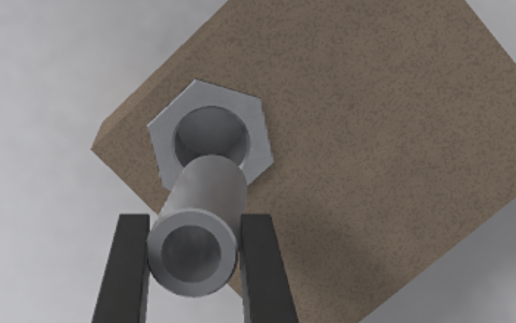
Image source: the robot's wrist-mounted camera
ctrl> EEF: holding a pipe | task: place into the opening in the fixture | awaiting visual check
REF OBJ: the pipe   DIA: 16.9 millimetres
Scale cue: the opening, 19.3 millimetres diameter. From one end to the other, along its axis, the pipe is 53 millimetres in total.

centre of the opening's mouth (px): (210, 145)
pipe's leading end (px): (212, 190)
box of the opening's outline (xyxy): [174, 108, 247, 180]
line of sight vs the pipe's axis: 13°
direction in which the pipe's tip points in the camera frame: [0.09, -0.30, 0.95]
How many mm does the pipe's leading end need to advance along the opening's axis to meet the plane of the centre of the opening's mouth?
Hard to tell from nearly end-on: probably 16 to 41 mm. A side view would settle it.
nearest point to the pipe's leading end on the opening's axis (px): (212, 172)
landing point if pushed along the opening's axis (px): (210, 160)
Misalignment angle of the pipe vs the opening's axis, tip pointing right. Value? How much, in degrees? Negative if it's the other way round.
5
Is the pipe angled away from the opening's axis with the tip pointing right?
yes
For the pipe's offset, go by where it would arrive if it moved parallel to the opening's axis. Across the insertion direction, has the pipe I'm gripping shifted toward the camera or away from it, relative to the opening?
It has shifted away from the camera.
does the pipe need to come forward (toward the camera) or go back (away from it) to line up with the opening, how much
forward, 4 mm
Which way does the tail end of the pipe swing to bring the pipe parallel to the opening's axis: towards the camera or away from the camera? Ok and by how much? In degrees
away, 5°
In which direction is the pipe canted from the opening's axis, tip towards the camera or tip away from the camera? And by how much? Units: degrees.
away, 5°
